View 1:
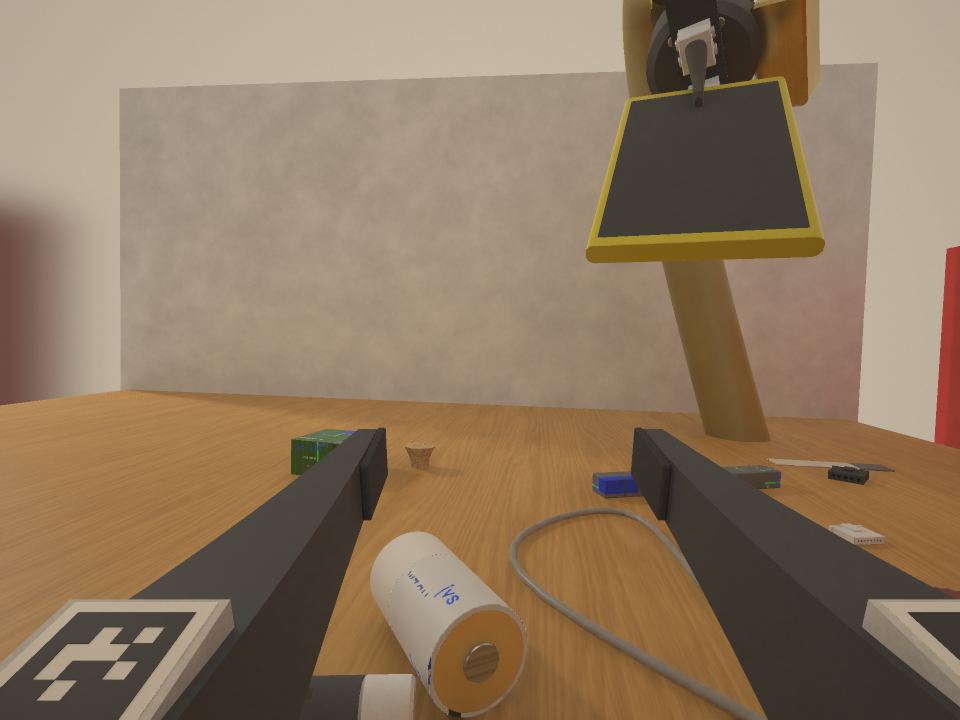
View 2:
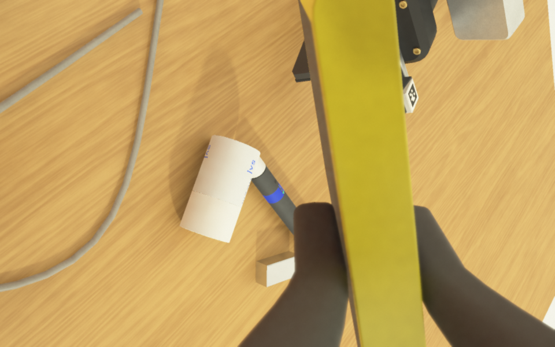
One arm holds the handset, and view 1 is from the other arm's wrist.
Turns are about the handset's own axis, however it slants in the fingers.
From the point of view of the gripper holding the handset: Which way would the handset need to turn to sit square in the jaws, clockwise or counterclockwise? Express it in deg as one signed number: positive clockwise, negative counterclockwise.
12
